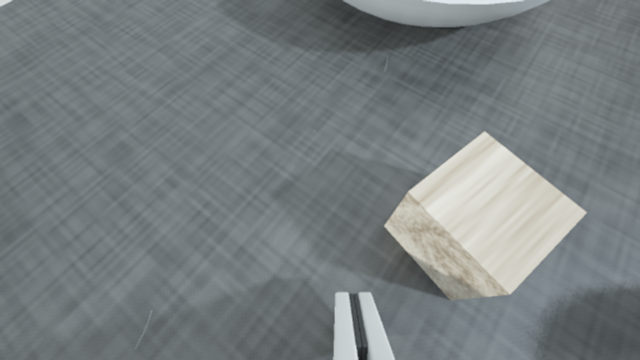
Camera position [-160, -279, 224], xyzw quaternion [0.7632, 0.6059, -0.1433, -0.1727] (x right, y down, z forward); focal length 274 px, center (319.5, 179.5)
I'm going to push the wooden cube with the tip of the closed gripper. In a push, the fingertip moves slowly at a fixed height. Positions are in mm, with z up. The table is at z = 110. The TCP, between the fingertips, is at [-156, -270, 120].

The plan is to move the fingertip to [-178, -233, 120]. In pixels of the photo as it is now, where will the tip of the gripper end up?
[429, 233]

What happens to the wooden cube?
It slides, and turns clockwise by about 20° (seen from above).

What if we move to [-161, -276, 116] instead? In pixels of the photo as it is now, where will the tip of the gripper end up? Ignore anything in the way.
[330, 307]

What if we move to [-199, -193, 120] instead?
[495, 165]

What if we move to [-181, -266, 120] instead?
[343, 245]
